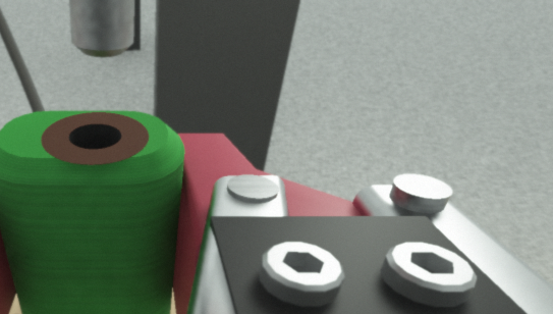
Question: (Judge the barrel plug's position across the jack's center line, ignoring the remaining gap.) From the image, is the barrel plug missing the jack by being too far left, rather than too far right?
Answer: No
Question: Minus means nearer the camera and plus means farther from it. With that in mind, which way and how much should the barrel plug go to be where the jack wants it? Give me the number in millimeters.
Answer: +2.1 mm
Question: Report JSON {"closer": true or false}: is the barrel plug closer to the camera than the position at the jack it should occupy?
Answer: {"closer": true}
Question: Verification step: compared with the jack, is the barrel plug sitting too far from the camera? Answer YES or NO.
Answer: NO
